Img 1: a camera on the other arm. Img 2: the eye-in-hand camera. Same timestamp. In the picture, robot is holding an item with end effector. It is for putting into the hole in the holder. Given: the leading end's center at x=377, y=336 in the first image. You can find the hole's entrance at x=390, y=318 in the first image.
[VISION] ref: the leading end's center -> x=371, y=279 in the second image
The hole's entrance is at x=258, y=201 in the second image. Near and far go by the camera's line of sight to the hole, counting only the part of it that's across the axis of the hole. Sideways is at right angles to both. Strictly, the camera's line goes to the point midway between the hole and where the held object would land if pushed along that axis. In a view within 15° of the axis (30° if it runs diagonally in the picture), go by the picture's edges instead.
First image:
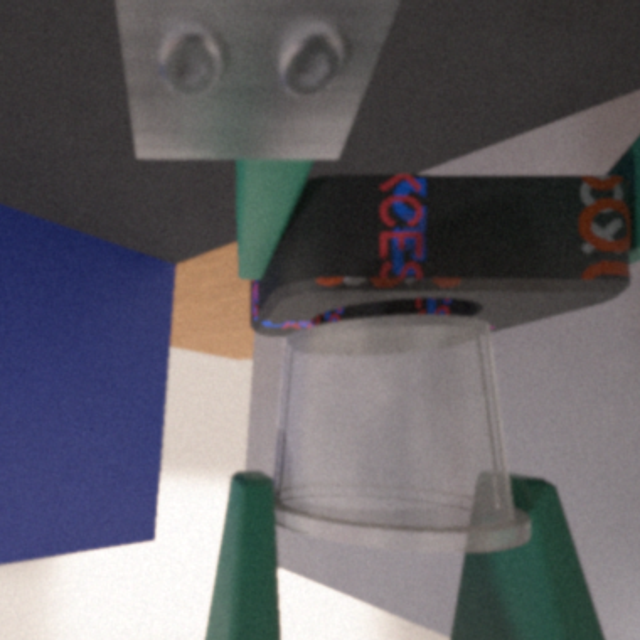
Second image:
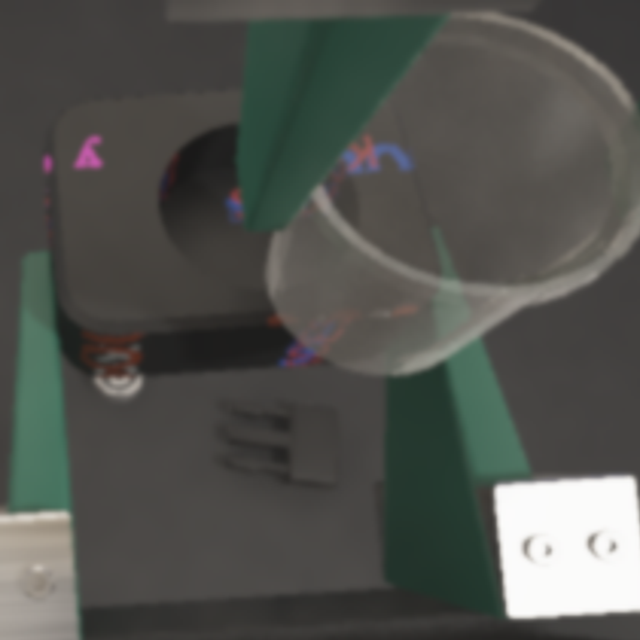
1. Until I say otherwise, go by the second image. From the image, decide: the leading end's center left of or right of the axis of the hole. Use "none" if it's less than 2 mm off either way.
Right

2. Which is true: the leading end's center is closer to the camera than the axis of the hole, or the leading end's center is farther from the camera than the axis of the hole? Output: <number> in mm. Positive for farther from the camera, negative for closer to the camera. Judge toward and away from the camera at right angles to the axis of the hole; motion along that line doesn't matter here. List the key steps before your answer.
The second image: leading end at x=371, y=279, hole at x=258, y=201
The first image: leading end at x=377, y=336, hole at x=390, y=318
Let g be the gap along the axis, d the offset away from the second image's camera, and s the offset to the right in the second image
s ≈ 17.7 mm
In the second image it looks -4.6 mm out along the axis: 0.62 g + 0.78 d - 0.09 s = -4.6
In the first image it looks 2.5 mm out along the axis: 0.98 g + 0.1 d - 0.17 s = 2.5
Solving: g = 6.5 mm, d = -9.1 mm
So: -9.1
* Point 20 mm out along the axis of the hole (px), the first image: x=390, y=427
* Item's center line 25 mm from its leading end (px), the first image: x=379, y=514
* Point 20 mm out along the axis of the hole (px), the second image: x=299, y=95
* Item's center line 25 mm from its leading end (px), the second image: x=470, y=143
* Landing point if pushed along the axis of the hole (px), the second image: x=353, y=305
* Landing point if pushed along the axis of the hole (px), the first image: x=377, y=290

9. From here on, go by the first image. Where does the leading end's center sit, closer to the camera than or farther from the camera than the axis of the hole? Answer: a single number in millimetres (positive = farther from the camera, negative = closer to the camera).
-19.8

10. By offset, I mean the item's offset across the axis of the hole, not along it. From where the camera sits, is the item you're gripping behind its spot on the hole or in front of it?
In front
